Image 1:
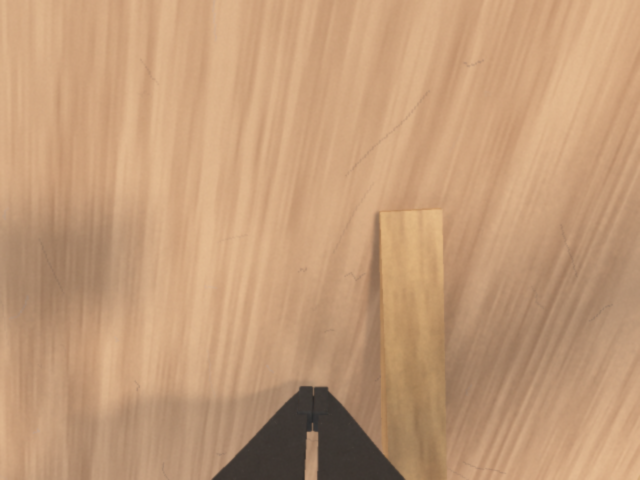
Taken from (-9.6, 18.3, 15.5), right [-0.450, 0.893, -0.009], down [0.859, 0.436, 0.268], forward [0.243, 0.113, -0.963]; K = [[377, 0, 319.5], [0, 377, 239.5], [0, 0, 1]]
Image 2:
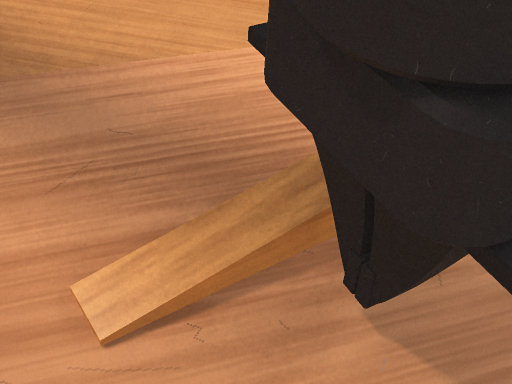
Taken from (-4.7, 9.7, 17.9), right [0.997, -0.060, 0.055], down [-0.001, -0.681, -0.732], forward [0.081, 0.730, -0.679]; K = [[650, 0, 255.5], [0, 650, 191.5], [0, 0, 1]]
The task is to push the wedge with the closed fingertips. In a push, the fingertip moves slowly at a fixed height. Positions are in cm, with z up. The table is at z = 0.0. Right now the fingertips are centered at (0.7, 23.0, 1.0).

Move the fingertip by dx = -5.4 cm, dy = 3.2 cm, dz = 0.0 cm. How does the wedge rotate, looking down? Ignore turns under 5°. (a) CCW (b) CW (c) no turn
b
